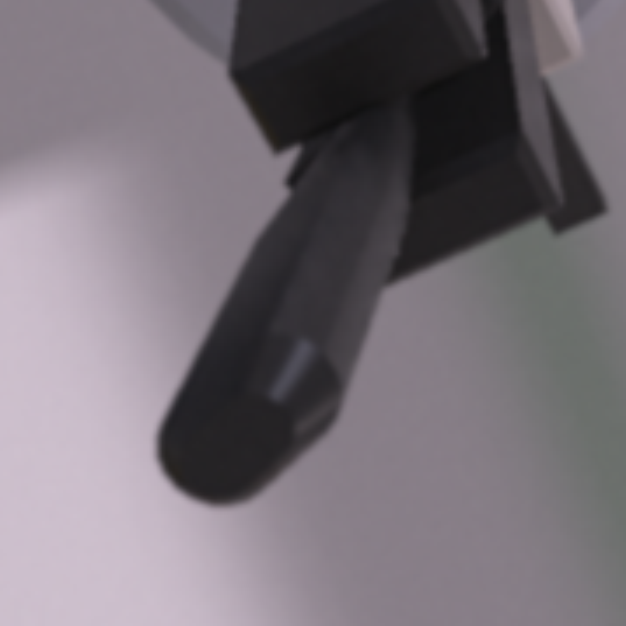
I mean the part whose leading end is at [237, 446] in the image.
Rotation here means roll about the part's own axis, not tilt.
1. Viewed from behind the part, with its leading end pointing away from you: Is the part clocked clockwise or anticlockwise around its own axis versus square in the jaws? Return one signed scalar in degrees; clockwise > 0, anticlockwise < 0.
20

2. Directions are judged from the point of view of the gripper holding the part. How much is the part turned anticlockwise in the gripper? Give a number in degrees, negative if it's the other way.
-20
